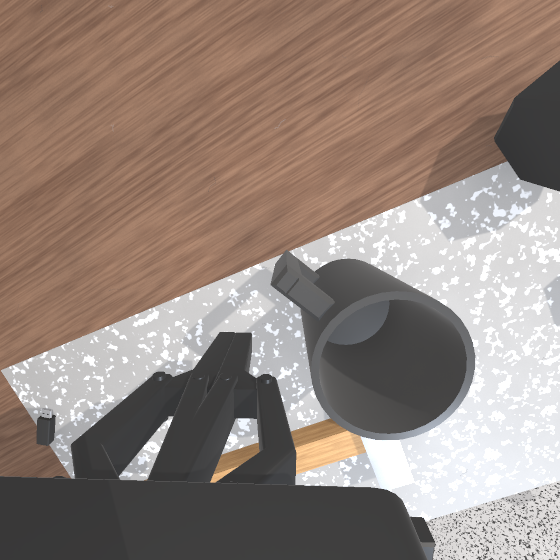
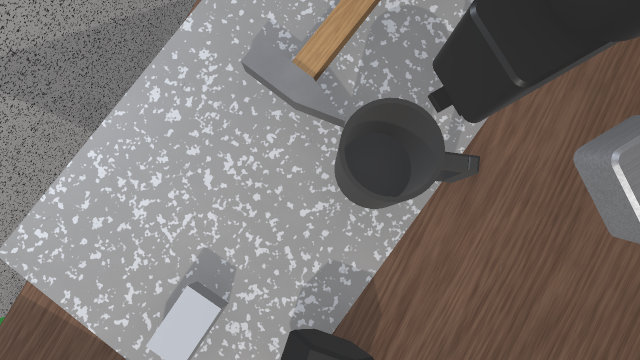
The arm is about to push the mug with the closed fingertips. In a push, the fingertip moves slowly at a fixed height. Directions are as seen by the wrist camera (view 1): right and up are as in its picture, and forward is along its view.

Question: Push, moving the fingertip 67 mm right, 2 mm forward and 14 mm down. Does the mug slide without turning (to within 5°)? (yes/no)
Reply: no

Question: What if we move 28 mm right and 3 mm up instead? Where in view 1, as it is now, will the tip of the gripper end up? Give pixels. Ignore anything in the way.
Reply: [286, 337]

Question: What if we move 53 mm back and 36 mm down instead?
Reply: [214, 468]

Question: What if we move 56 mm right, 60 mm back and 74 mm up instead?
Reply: [370, 165]

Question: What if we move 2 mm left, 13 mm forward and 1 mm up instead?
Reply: [234, 335]
